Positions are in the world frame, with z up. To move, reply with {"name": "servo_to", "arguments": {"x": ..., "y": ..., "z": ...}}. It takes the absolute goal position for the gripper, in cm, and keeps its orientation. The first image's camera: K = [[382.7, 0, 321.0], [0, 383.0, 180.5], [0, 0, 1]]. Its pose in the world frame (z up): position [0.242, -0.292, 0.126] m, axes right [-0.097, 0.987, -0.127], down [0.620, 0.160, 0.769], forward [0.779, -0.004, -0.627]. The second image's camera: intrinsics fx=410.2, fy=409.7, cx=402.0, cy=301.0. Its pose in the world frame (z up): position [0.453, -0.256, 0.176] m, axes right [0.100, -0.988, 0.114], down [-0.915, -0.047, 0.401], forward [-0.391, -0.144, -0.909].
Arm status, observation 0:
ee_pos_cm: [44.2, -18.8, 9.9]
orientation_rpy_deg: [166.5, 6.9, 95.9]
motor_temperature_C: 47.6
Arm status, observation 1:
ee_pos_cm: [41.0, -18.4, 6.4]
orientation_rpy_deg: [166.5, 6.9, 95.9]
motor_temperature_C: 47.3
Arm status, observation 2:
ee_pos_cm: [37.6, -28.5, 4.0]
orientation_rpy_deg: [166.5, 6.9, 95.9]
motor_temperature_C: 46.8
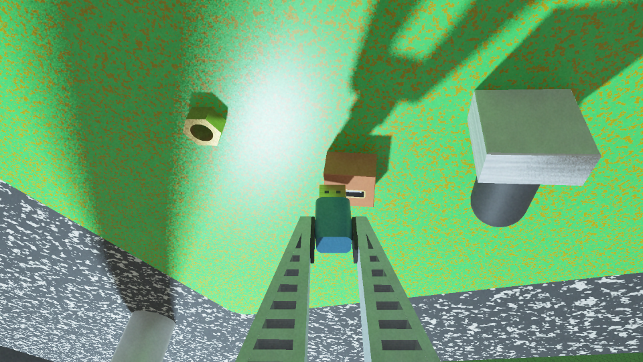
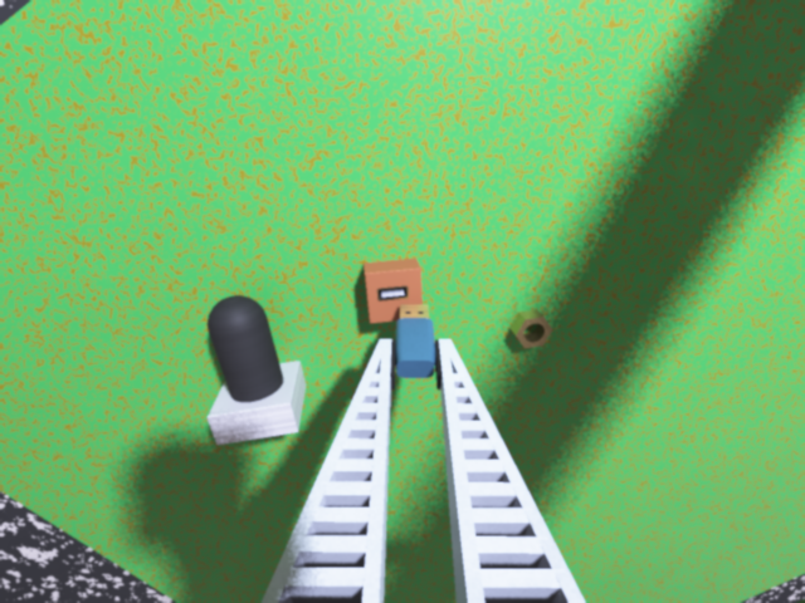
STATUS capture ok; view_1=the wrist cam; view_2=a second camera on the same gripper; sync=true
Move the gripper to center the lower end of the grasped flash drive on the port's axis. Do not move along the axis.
{"name": "servo_to", "arguments": {"x": 38.1, "y": -27.6, "z": 4.0}}
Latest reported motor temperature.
46.8 C
